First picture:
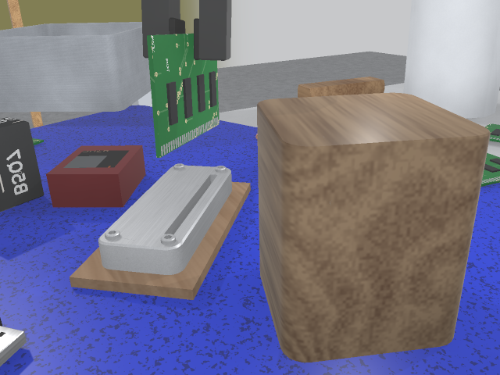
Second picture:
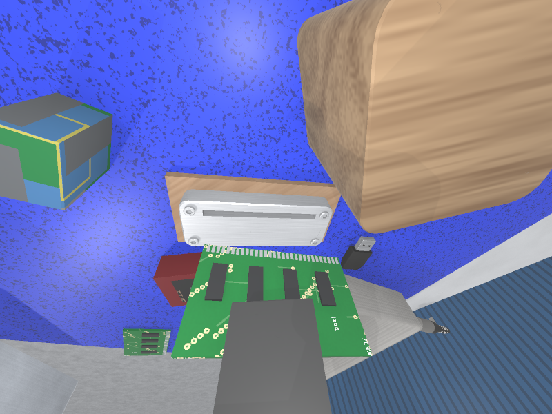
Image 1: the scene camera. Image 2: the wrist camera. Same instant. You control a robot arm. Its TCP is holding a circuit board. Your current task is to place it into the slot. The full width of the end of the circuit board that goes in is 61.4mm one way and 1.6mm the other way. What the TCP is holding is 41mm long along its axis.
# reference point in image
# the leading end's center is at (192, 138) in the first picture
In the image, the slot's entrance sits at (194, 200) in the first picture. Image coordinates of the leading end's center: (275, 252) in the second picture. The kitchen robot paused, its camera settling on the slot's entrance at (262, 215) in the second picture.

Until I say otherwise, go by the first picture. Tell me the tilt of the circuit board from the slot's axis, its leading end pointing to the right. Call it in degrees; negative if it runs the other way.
-1

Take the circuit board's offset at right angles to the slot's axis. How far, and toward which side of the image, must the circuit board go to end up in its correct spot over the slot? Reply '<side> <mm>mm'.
left 1.1mm

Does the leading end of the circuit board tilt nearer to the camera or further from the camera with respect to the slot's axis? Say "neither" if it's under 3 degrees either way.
nearer

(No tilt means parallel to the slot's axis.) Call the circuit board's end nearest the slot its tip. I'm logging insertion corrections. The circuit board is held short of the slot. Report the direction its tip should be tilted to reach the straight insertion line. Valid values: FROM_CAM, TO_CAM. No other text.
FROM_CAM

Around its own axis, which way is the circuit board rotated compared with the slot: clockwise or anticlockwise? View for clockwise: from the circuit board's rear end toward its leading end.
clockwise

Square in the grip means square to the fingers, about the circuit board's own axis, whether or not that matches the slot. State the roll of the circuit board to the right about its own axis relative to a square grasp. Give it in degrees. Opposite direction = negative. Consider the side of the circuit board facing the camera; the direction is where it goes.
-14

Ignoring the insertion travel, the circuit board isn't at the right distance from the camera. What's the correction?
Move it farther from the camera.
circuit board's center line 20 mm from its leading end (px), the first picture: (189, 89)
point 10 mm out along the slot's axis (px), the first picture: (192, 179)
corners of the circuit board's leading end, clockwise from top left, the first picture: (157, 157), (215, 124), (218, 124), (161, 157)
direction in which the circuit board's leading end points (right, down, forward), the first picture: [0.01, 0.95, 0.33]
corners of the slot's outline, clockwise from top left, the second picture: (202, 210), (316, 214), (314, 219), (203, 215)
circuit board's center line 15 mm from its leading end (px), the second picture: (277, 281)
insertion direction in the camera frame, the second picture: [-0.15, -0.62, 0.77]
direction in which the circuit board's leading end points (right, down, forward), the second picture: [-0.08, -0.62, 0.78]
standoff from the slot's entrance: 29.7 mm
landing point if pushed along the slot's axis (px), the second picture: (269, 211)
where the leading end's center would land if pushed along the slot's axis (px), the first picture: (197, 204)
